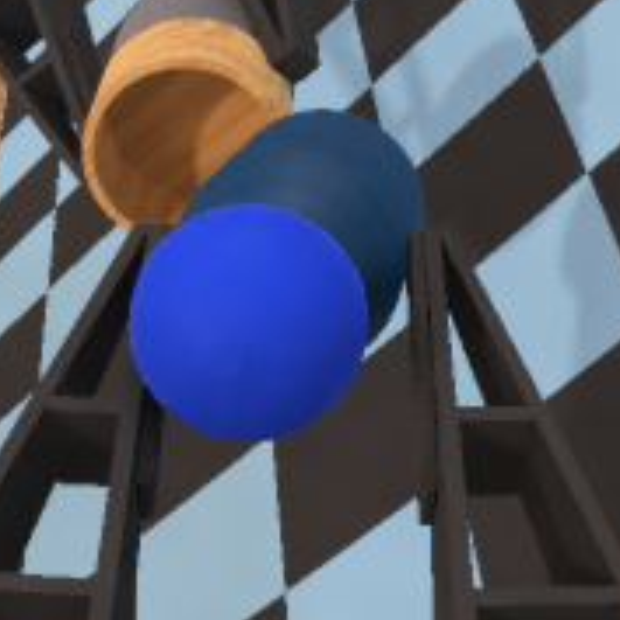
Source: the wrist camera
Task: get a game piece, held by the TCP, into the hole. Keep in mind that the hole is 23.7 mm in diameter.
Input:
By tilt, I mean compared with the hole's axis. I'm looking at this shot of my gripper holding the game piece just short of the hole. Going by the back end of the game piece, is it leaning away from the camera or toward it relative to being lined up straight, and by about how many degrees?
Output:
Toward the camera, 11°

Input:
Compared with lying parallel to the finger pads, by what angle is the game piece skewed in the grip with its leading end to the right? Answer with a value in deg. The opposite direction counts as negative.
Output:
9

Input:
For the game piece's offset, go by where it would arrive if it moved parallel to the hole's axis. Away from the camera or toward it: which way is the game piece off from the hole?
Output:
toward

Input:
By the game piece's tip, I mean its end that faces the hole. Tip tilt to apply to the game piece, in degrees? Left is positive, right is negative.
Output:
+10°

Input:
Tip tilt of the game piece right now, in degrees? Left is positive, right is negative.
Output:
-10°

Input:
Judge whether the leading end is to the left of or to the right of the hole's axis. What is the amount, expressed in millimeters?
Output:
17.0 mm right

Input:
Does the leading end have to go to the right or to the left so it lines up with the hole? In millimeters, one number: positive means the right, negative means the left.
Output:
-17.0
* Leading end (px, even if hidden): [324, 207]
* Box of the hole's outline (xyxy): [92, 67, 280, 240]
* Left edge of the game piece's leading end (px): [230, 195]
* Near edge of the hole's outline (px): [192, 68]
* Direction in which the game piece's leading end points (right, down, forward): [0.21, -0.12, 0.97]
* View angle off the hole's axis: 24°
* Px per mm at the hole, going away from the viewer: 7.3
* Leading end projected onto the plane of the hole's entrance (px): [323, 154]
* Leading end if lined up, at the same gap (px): [176, 209]
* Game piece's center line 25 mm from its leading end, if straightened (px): [326, 314]
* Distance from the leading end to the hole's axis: 17.1 mm
